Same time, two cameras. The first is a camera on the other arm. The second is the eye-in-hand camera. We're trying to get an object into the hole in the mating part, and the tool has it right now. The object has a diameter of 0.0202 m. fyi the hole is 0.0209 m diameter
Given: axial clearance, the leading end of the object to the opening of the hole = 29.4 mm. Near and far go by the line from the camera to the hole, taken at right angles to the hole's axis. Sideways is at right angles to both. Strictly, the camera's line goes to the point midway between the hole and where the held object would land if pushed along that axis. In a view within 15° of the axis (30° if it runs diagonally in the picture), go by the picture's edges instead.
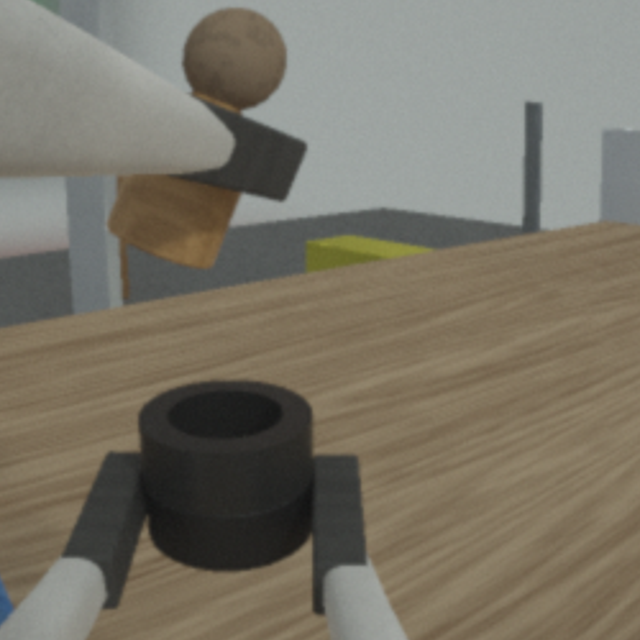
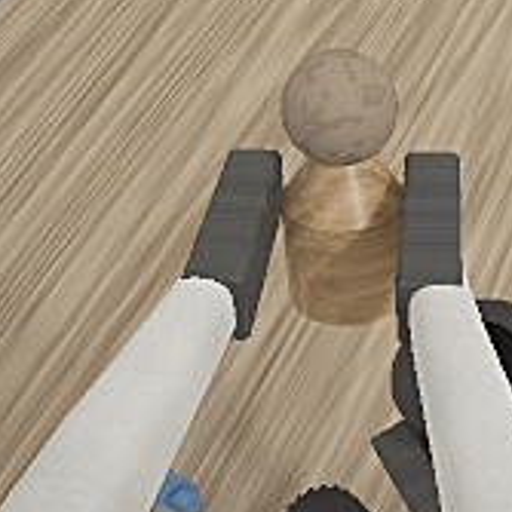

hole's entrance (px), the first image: (225, 413)
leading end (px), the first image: (158, 246)
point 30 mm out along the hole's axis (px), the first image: (219, 250)
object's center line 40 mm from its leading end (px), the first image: (245, 34)
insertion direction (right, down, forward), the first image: [0.00, 0.96, 0.28]
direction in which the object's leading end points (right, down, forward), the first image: [-0.39, 0.91, 0.14]
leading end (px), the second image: (348, 291)
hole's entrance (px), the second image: (470, 366)
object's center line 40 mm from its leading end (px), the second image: (337, 79)
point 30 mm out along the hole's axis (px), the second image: (418, 275)
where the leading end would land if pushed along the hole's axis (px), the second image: (406, 379)
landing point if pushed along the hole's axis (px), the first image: (167, 400)

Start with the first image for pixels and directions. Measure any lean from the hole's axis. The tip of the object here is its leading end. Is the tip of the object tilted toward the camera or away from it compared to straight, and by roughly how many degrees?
Toward the camera, 4°

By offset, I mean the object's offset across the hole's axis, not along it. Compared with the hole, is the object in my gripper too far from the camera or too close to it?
It's too far from the camera.

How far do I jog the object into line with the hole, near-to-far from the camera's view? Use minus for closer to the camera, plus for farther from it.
-6.9 mm

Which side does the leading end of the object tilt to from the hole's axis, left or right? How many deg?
left, 24 degrees
